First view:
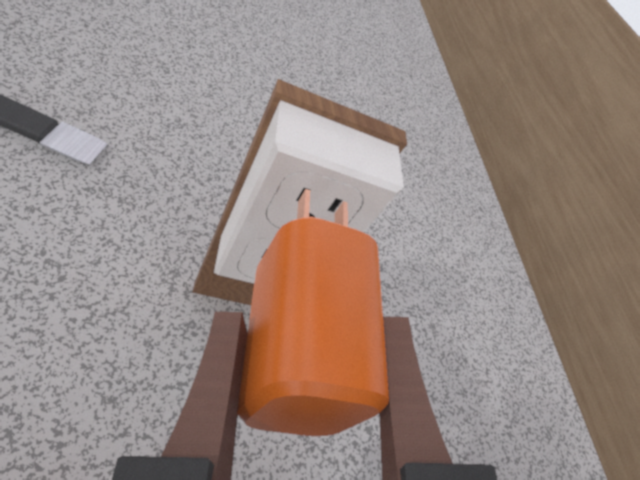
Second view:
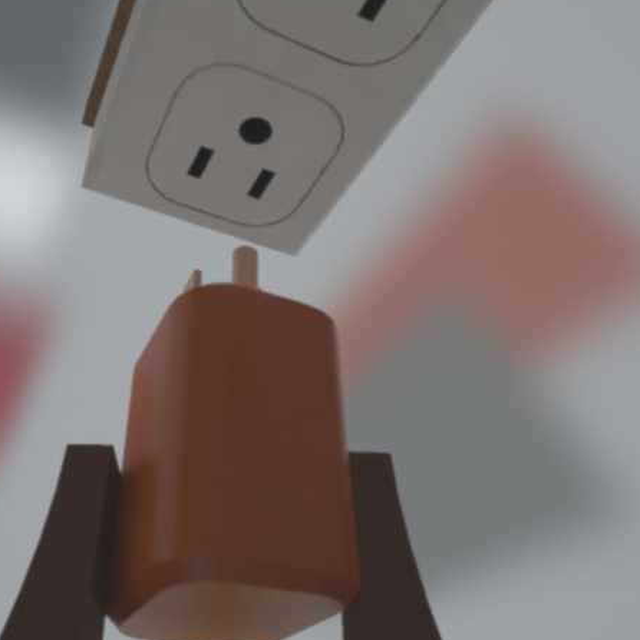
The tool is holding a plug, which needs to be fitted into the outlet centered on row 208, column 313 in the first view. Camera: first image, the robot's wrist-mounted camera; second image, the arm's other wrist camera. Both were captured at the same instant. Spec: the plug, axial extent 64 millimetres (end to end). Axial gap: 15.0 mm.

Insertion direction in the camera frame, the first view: [0.02, -0.80, 0.59]
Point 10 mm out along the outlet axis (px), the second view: (241, 191)
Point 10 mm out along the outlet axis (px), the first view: (312, 229)
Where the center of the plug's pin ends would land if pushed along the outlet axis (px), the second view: (234, 216)

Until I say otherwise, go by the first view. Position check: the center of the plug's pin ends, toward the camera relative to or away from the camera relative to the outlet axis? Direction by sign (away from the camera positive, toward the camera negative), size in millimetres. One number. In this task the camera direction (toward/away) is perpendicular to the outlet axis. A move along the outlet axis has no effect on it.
-16.1

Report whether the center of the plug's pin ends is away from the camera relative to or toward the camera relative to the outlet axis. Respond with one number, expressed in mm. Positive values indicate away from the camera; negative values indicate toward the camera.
-16.1

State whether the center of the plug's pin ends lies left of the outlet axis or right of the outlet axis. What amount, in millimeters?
1.0 mm right

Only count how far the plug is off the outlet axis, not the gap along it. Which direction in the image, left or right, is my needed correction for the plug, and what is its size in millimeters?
Left, 1.0 mm
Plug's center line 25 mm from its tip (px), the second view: (230, 381)
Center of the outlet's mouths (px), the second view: (242, 154)
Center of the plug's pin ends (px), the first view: (316, 210)

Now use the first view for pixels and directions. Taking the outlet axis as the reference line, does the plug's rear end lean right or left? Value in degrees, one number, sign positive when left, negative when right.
0
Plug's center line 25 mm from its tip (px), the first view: (313, 276)
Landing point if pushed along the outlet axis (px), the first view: (317, 178)
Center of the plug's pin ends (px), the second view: (233, 271)

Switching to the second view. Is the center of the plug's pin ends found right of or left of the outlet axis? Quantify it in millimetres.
1.2 mm left

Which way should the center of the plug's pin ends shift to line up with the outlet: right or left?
Right
